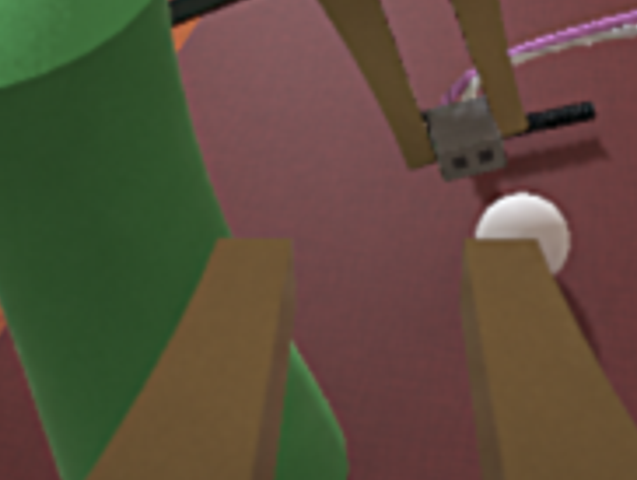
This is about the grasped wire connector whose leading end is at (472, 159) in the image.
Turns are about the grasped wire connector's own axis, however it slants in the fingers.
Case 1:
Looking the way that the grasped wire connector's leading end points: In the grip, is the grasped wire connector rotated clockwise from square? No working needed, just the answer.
No

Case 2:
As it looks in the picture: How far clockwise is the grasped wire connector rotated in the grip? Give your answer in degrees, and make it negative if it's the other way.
+6.3
